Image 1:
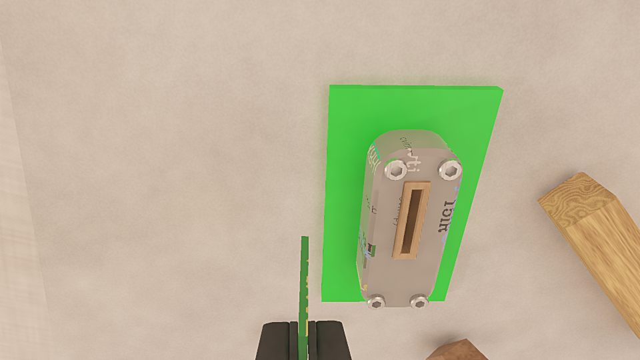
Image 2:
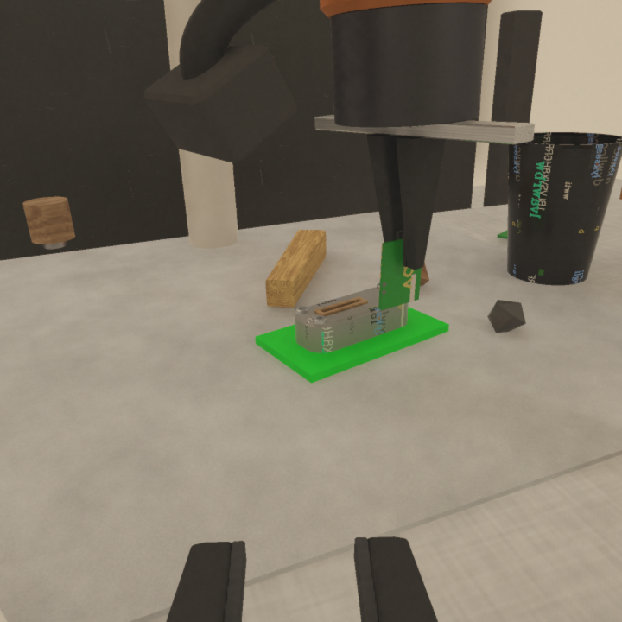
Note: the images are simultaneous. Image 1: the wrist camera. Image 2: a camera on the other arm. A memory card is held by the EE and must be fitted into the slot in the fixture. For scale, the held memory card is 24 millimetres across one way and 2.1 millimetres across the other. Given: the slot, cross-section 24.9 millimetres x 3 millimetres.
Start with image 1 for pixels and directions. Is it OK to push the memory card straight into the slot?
Not yet. Shift the memory card 34 mm to the right and 1 mm toward the viewer. Then slide it straight in.
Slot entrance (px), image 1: [411, 224]
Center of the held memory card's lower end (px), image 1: [304, 266]
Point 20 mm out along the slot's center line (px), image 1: [430, 270]
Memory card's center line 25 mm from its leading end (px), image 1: [303, 341]
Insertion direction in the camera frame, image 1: [-0.02, -0.50, 0.87]
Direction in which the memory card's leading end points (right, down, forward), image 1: [0.00, -0.52, 0.85]
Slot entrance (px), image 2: [341, 305]
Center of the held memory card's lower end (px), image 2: [399, 304]
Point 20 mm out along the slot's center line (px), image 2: [341, 268]
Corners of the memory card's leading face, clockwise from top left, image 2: [378, 309], [415, 298], [418, 299], [381, 310]
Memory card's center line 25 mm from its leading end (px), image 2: [402, 254]
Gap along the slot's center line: 9 mm
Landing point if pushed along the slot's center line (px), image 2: [398, 321]
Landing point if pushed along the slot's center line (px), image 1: [304, 247]
